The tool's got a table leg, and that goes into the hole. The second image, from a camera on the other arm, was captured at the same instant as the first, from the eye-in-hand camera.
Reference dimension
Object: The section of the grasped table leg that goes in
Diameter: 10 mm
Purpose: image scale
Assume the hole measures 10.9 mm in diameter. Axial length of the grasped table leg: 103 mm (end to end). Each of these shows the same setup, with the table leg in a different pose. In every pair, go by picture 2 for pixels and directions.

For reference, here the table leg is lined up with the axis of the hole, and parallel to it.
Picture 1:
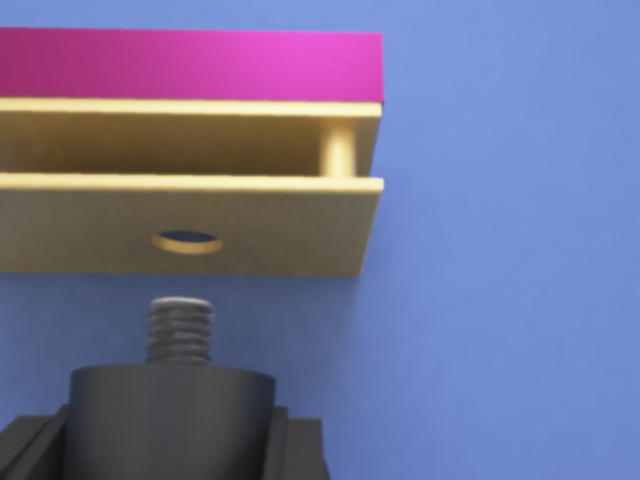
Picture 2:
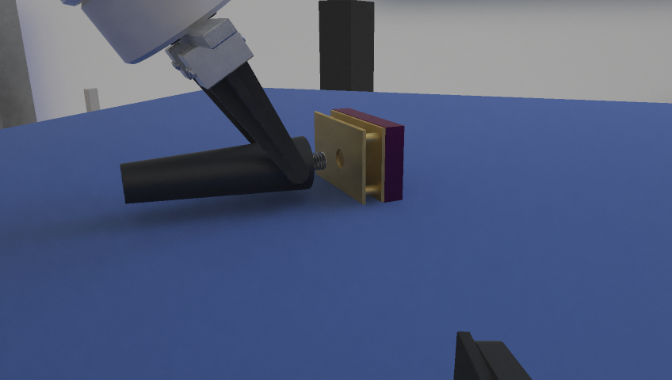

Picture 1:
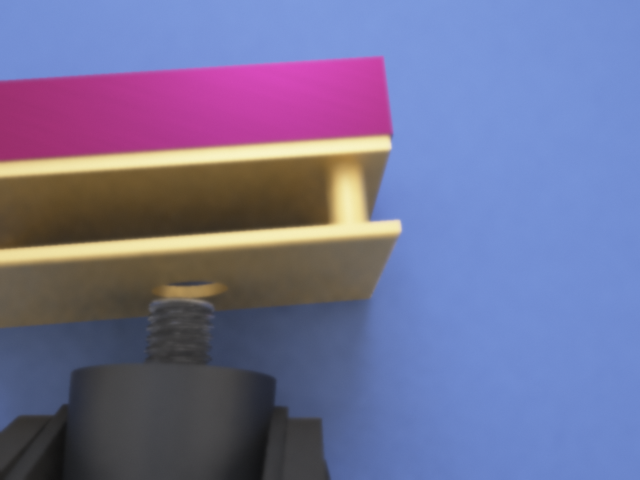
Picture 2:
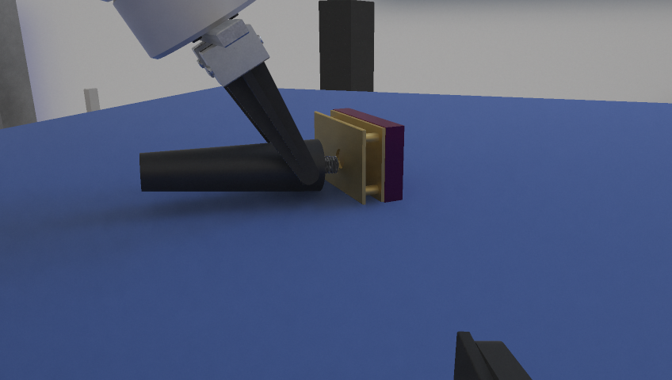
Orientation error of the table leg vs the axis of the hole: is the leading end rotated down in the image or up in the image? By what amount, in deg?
Down, 4.3°
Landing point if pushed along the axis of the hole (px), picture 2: [338, 164]
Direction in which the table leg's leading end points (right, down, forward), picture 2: [0.95, -0.05, 0.31]
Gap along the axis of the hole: 1.3 mm

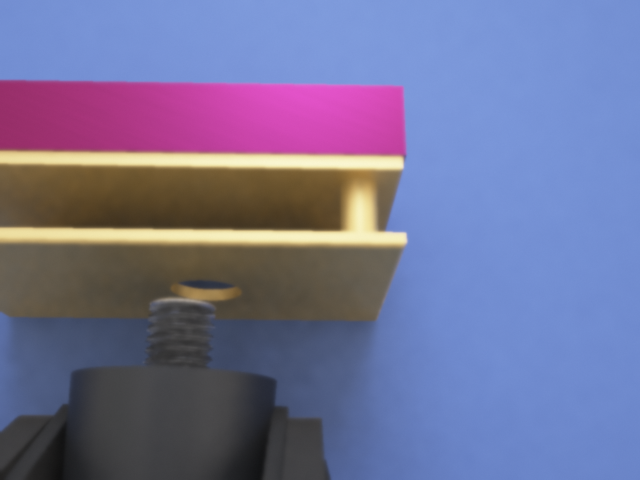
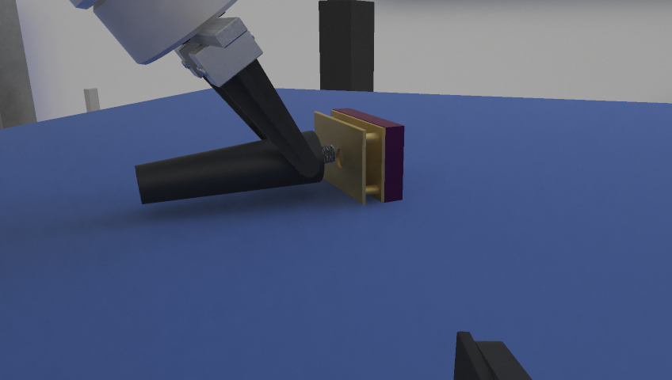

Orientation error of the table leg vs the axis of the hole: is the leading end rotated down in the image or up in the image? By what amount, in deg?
Up, 2.6°
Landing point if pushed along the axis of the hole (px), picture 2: [337, 152]
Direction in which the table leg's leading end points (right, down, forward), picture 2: [0.92, -0.17, 0.36]
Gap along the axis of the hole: 3.0 mm

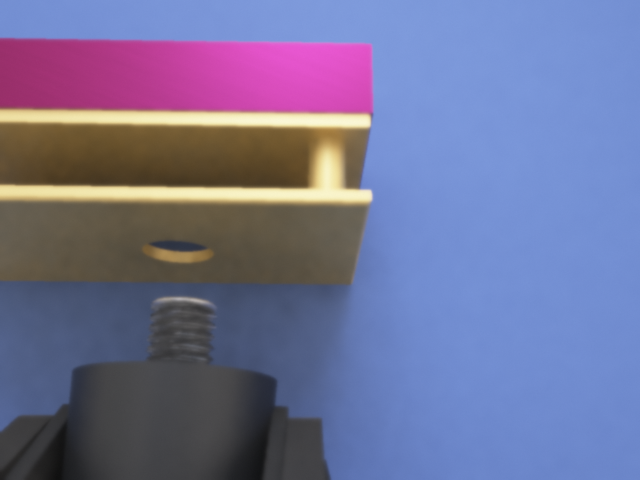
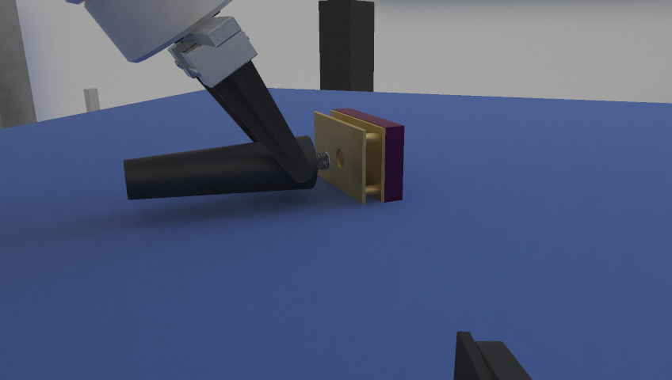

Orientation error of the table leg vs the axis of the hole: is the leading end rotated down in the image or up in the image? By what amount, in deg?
Down, 1.0°
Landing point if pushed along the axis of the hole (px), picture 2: [341, 158]
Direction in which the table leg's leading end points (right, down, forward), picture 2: [0.92, -0.11, 0.37]
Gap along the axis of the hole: 8.4 mm
